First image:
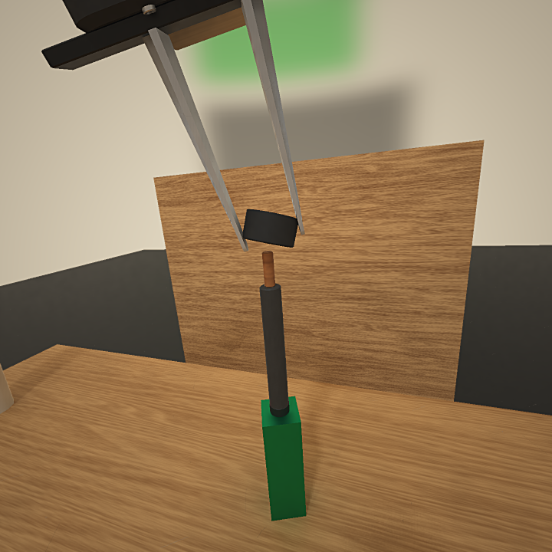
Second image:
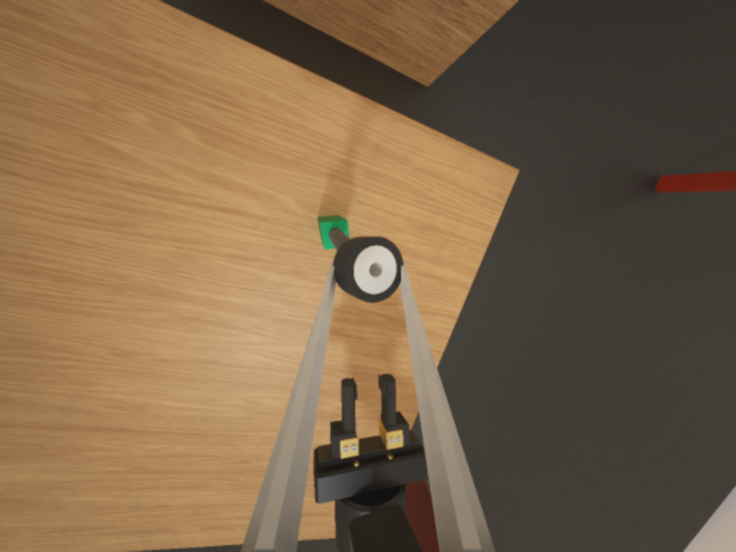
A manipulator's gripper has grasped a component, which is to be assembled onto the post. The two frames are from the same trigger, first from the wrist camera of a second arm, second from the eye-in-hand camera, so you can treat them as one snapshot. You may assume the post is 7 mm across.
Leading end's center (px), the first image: (267, 243)
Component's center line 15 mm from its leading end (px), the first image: (272, 218)
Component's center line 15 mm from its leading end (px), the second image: (373, 269)
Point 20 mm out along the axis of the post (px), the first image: (264, 219)
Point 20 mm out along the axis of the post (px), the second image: (364, 271)

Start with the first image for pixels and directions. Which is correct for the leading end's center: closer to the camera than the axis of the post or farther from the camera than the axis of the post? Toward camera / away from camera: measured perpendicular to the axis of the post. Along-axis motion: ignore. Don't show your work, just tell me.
Closer

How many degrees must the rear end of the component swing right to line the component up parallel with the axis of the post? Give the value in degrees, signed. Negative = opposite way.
-14.9
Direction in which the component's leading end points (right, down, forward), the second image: [-0.46, -0.13, 0.88]
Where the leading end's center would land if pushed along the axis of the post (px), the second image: (358, 264)
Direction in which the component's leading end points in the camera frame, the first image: [-0.19, 0.97, 0.13]
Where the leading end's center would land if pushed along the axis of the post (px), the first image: (268, 251)

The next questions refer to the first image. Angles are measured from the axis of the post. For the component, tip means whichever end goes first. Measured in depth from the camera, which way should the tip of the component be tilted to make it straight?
Away from the camera

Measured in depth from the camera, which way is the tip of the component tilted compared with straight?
Toward the camera
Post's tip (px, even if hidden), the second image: (357, 262)
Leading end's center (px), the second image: (360, 266)
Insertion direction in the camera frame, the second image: [-0.22, -0.28, 0.93]
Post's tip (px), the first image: (267, 251)

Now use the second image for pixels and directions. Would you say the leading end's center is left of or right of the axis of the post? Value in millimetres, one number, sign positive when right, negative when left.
0.7

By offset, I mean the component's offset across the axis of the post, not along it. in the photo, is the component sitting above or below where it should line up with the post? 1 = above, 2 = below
2
